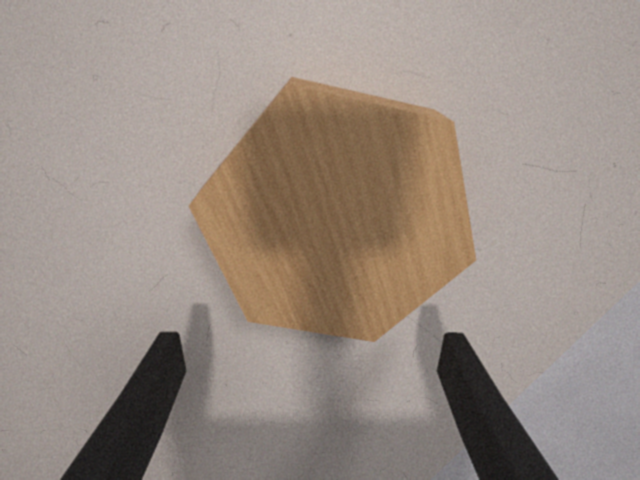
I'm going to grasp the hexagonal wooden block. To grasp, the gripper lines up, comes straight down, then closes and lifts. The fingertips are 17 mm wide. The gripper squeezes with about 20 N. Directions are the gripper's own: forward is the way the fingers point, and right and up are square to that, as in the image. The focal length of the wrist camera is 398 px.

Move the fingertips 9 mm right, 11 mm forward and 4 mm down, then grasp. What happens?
The fingers miss it, and close on air.
